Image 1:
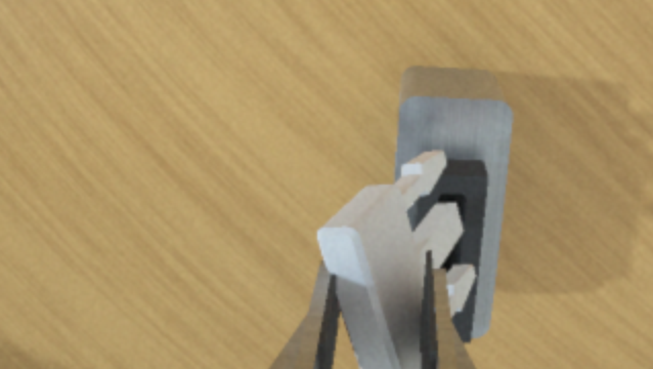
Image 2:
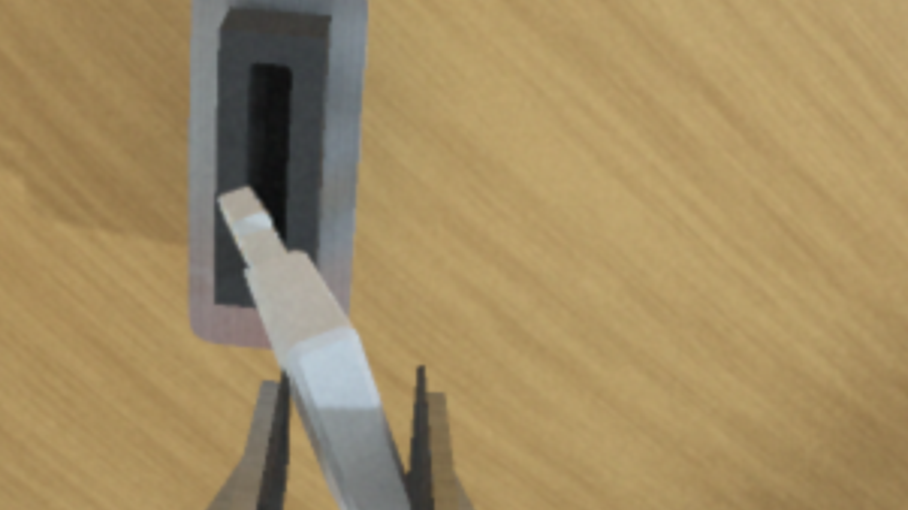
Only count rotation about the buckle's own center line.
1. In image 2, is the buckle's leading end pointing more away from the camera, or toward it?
Away
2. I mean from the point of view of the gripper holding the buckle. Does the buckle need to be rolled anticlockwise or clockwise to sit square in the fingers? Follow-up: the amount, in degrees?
Clockwise, 18°
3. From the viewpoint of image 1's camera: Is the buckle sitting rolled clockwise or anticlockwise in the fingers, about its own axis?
Anticlockwise
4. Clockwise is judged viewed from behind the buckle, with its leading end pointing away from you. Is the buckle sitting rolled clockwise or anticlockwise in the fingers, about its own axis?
Anticlockwise
